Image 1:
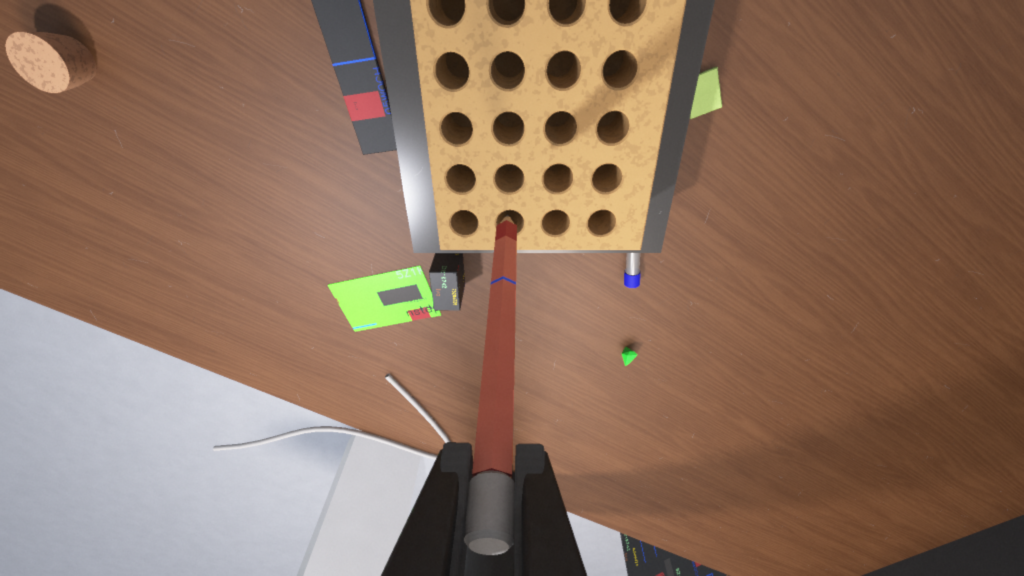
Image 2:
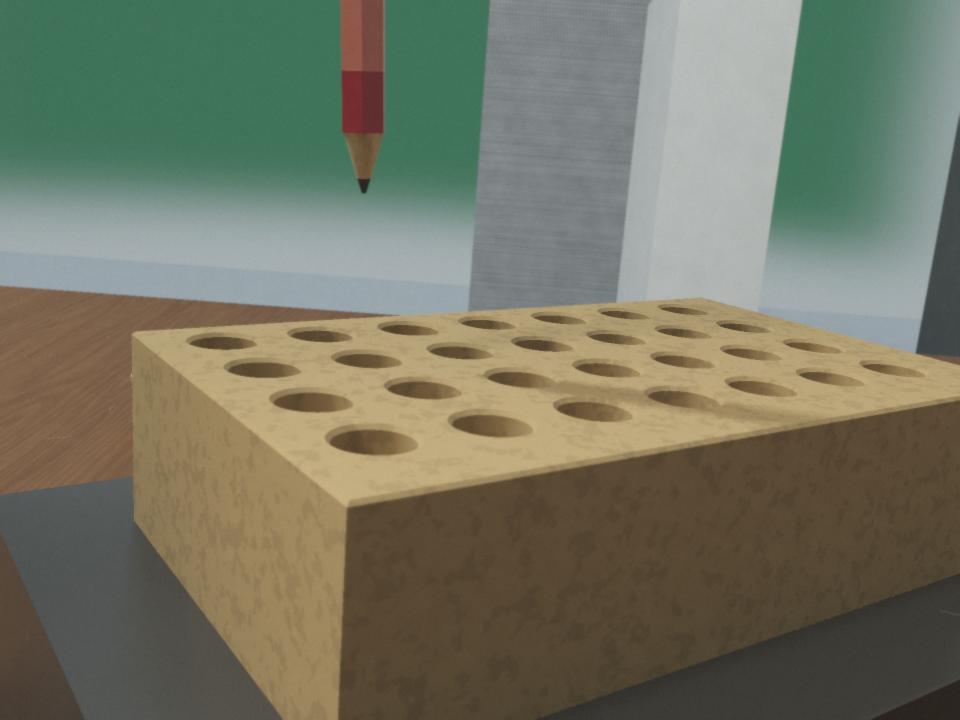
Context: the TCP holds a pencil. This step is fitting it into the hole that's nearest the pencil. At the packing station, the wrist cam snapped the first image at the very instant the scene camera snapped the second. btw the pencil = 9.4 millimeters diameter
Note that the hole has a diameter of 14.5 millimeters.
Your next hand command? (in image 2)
Tilt the pencil's back end 3° to the right, pivoting on its leading end. Move the pencil 3 mm to the right. Then guide it straight in.
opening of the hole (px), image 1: (509, 179)
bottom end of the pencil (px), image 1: (507, 215)
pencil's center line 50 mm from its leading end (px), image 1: (503, 289)
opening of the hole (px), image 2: (369, 358)
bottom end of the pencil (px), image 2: (363, 193)
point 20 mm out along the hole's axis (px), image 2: (373, 266)
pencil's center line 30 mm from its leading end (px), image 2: (362, 38)
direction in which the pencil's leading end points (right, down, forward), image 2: [-0.03, 0.96, 0.27]
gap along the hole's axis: 35 mm
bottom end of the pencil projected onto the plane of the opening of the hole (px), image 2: (356, 359)
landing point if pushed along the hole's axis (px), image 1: (509, 185)
